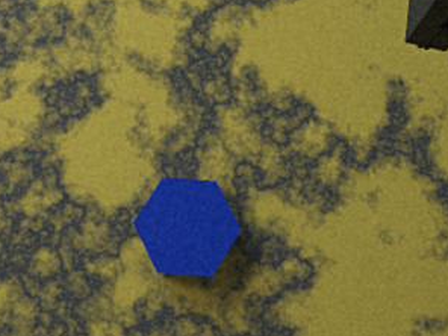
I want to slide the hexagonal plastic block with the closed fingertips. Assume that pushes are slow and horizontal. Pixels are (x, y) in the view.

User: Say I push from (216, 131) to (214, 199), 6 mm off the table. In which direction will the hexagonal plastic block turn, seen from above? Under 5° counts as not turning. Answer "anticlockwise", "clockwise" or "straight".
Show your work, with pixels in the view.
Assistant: In the view, it goes mostly down.
The center of mass is at (186, 226).
The push's line passes right of the center of mass.
Pushing down, right of the center of mass, turns it clockwise.
Answer: clockwise
